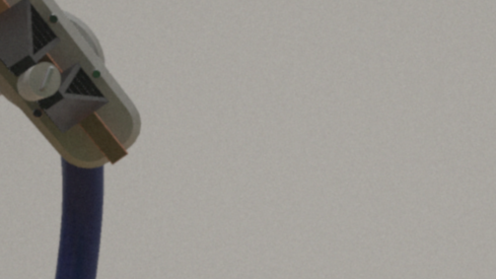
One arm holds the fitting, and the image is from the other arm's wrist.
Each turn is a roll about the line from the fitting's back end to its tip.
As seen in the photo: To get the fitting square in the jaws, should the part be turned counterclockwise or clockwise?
clockwise

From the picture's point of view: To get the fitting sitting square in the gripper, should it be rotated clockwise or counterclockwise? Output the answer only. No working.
clockwise
